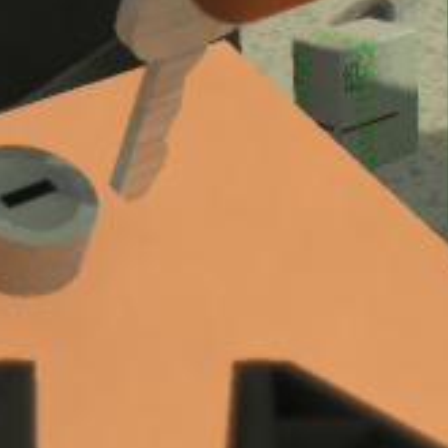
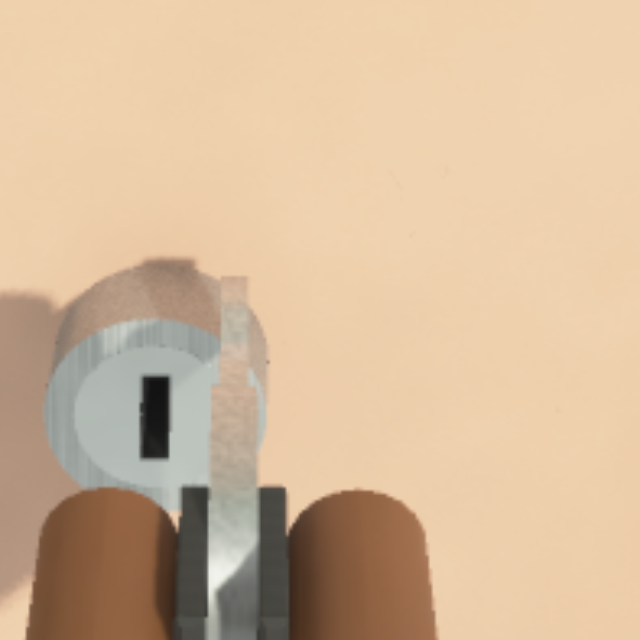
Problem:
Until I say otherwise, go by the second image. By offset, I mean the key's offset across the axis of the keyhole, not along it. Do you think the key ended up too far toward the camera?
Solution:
Yes
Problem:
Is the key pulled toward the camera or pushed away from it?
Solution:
pulled
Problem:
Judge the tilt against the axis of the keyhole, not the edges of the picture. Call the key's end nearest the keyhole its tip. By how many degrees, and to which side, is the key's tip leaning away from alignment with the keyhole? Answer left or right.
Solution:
1.6 degrees, left
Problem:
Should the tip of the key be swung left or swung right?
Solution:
It should be swung right.
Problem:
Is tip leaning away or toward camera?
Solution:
toward
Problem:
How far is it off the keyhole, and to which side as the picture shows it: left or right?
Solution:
6 mm to the right
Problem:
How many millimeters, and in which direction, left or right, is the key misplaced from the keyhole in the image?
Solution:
6 mm, right
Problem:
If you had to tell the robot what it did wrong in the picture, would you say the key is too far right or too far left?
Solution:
I'd say it's too far right.
